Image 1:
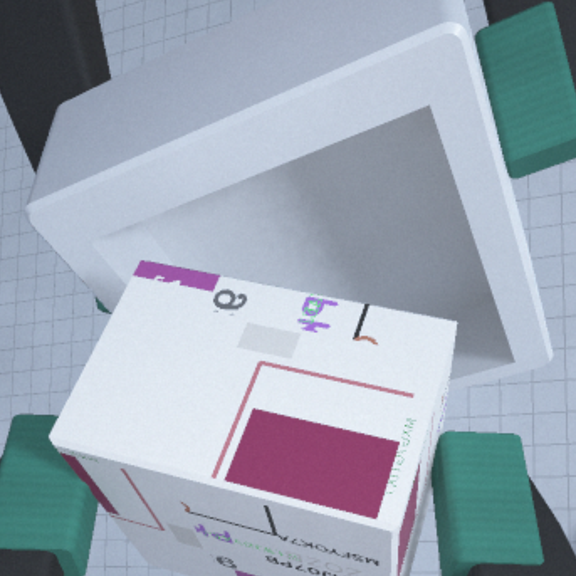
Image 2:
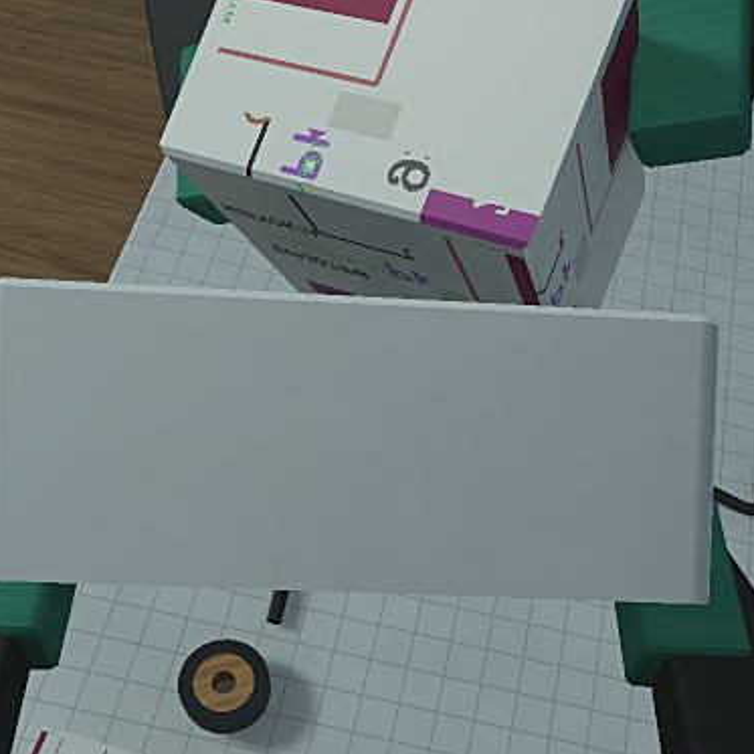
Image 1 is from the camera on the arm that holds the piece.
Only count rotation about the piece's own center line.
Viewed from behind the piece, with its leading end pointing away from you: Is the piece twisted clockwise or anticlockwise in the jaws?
anticlockwise
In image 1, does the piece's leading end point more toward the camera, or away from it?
away
